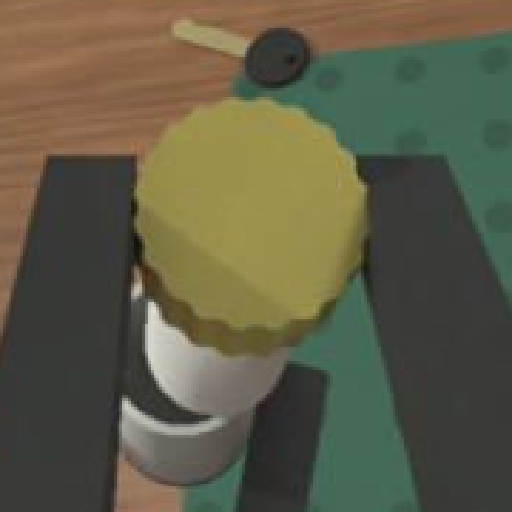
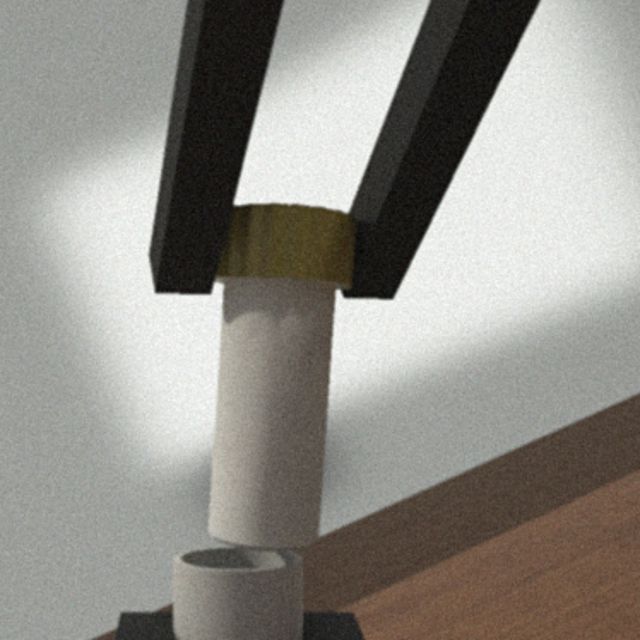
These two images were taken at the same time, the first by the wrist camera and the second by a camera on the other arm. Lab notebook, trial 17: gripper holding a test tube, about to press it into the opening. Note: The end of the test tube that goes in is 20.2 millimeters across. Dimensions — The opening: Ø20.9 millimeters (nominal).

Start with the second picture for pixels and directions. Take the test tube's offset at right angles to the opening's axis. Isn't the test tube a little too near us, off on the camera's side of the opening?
No
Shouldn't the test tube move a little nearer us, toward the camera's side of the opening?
Yes
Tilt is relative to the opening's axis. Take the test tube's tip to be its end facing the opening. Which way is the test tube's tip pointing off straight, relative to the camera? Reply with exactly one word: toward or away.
away
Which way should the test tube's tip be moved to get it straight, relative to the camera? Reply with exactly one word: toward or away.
toward
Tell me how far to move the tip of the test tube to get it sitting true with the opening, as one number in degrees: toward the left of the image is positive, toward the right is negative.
-4°
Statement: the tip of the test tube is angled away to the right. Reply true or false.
false
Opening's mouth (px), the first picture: [181, 350]
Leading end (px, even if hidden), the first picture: [216, 342]
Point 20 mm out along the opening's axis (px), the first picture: [181, 300]
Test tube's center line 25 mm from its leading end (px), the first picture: [228, 294]
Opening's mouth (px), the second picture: [237, 557]
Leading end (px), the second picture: [262, 539]
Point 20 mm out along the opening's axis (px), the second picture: [236, 448]
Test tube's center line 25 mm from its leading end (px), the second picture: [271, 403]
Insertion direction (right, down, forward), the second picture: [0.01, 1.00, 0.01]
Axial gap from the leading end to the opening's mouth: 0.0032 m
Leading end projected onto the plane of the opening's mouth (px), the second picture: [263, 556]
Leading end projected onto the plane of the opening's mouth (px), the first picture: [215, 349]
